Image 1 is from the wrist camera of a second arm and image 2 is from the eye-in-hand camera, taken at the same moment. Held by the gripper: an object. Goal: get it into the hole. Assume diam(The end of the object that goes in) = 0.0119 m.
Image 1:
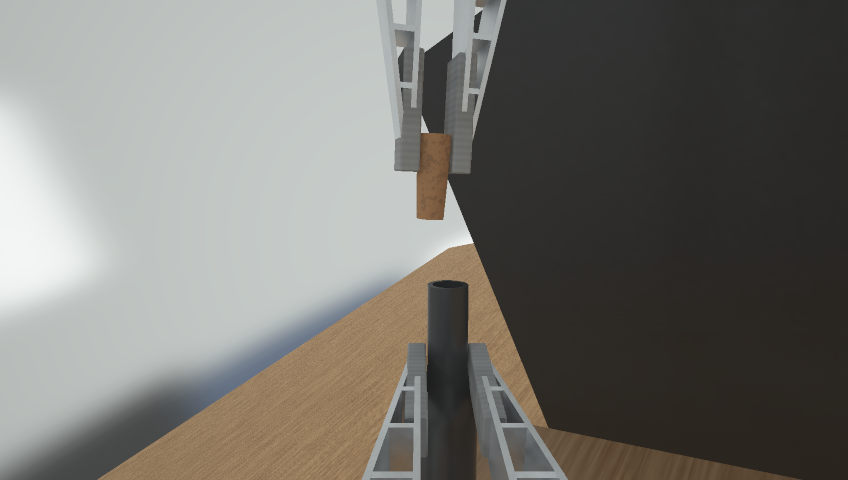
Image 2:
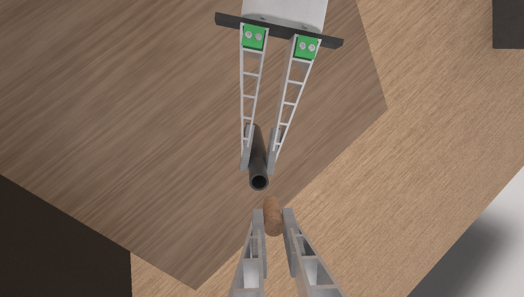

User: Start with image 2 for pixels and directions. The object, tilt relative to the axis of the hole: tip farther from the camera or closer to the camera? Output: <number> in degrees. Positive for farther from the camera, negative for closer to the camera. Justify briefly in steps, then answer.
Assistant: If it were straight, the object would be seen about 33° from end-on
It's seen about 30° from end-on
Its tail end leans 33 - 30 = 3° closer to the camera, so its tip points farther from the camera
Final answer: 3
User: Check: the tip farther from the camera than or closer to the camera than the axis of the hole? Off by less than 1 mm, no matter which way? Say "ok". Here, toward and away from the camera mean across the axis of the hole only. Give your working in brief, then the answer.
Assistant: Image 2: tip at (270, 201), hole at (259, 182)
Image 1: tip at (430, 218), hole at (447, 284)
Let g be the gap along the axis, d the offset away from image 2's camera, and s the offset to the right in image 2
s ≈ 6.2 mm
In image 2 it looks 15.0 mm out along the axis: 0.48 g + 0.88 d - 0.03 s = 15.0
In image 1 it looks 25.1 mm out along the axis: 0.98 g + 0.2 d - 0.09 s = 25.1
Solving: g = 25.5 mm, d = 3.3 mm
Final answer: Farther
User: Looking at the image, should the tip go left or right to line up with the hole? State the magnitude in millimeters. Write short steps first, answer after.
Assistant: Tip at (270, 201), hole at (259, 182)
Gap along the axis ≈ 25.5 mm
Pushed straight in, it lands at (267, 184)
Its miss has a component of 7.6 px right
Scale that way ≈ 1.22 px/mm
Offset = 7.6 / 1.22 = 6.2 mm
Final answer: Left, 6.2 mm
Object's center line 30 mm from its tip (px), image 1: (434, 139)
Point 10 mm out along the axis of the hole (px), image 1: (448, 258)
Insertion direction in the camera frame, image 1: [0.00, 1.00, 0.10]
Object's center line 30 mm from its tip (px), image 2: (273, 226)
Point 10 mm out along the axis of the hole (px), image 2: (259, 188)
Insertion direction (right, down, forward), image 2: [-0.07, -0.34, 0.94]
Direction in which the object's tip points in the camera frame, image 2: [-0.02, -0.30, 0.95]
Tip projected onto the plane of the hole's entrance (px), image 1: (429, 283)
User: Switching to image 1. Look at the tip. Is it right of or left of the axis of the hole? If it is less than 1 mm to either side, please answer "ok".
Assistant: Left
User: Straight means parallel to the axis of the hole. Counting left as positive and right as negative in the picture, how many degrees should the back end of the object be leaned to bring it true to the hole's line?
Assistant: 3°
